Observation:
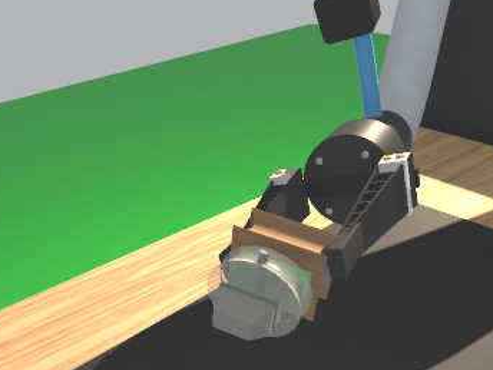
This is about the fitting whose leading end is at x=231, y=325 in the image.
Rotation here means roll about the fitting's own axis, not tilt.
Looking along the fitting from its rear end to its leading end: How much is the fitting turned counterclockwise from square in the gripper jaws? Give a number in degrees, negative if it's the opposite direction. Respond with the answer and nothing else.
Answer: 23

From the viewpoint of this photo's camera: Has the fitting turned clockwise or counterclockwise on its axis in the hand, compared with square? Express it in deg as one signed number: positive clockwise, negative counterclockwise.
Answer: 23
